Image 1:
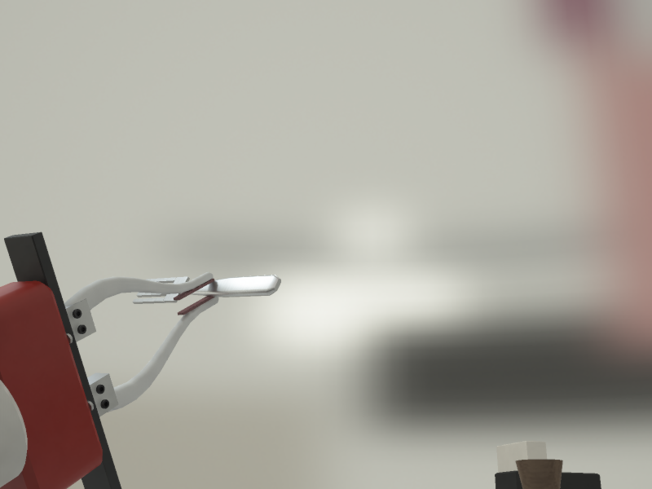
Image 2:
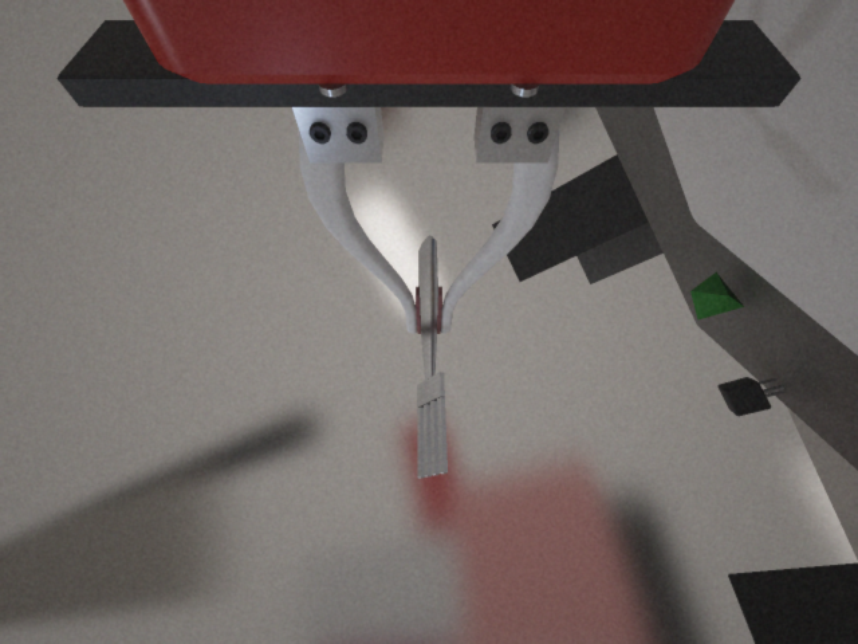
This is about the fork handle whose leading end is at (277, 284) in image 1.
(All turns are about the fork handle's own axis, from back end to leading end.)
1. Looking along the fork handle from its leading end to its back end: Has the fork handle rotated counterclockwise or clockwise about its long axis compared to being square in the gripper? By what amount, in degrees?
31.0° counterclockwise
